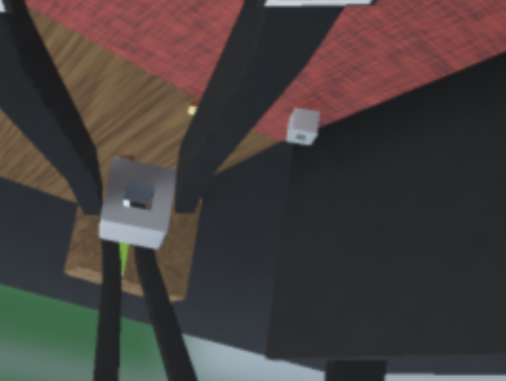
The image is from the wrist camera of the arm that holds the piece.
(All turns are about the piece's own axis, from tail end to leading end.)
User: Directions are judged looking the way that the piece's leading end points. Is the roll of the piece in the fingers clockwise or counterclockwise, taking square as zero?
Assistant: clockwise

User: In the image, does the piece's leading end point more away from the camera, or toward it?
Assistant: away

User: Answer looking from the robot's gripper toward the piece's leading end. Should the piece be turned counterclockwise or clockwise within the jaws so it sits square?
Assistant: counterclockwise

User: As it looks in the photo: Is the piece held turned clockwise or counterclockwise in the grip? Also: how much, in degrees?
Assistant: clockwise, 11°
